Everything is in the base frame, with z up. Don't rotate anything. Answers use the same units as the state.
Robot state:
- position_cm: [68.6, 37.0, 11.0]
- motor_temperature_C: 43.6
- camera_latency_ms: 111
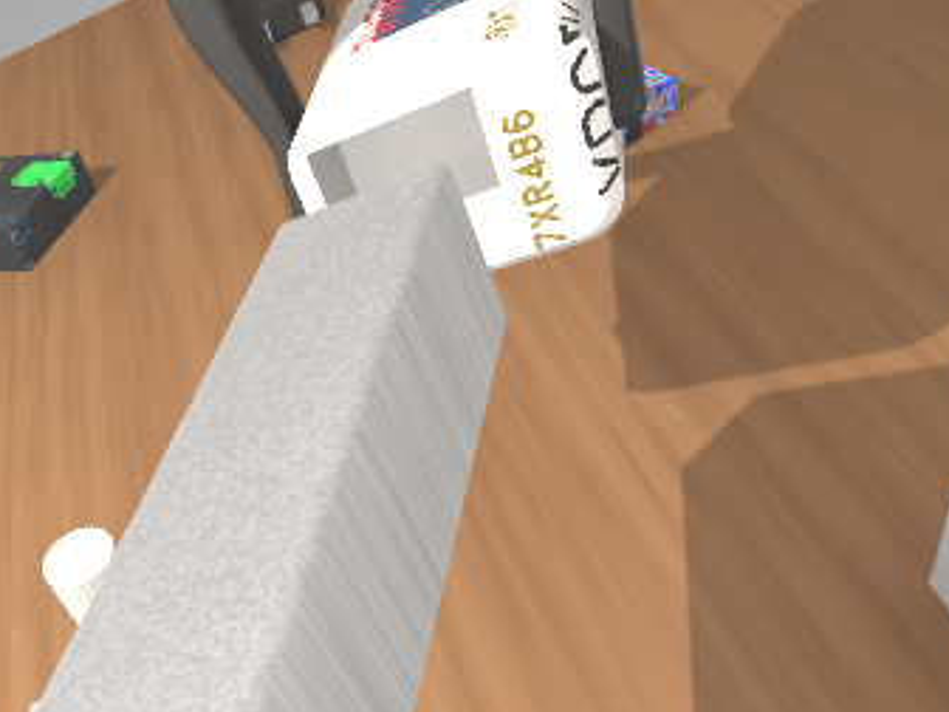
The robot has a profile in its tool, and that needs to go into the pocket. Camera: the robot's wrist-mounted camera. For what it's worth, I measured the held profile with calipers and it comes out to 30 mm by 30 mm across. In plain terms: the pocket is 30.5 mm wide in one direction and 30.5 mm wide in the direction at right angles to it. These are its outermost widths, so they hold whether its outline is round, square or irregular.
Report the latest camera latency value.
111 ms

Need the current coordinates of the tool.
[68.6, 37.0, 11.0]

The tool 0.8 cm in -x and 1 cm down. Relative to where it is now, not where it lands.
[-0.8, 0.0, -1.0]
